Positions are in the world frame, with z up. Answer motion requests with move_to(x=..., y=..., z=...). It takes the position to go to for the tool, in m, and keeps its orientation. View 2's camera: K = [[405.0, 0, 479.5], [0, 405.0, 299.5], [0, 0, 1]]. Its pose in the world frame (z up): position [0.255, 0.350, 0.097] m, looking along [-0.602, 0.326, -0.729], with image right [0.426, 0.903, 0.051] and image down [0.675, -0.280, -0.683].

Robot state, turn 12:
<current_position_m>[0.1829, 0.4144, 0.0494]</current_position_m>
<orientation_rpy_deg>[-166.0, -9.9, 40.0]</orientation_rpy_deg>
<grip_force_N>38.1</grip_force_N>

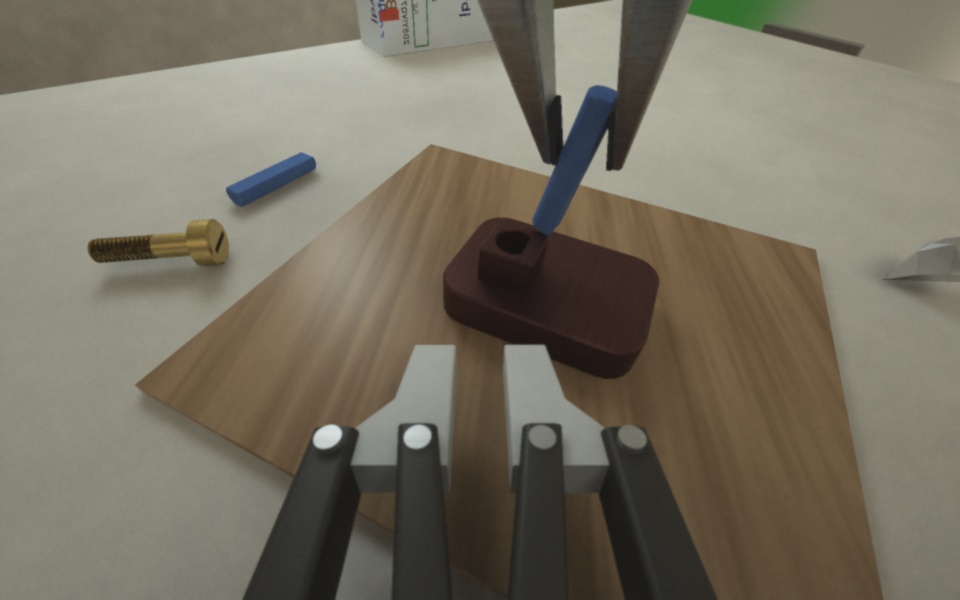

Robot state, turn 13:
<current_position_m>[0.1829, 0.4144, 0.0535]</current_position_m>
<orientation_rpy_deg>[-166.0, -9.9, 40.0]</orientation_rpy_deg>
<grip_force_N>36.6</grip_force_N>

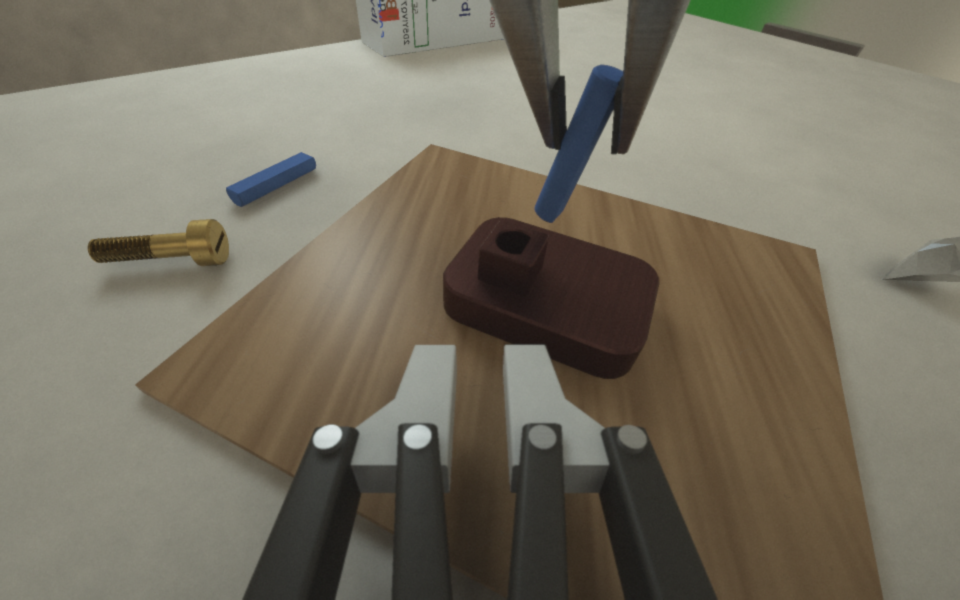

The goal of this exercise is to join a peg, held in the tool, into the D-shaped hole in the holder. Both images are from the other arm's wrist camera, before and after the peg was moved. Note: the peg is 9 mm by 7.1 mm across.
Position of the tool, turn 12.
[0.1829, 0.4144, 0.0494]
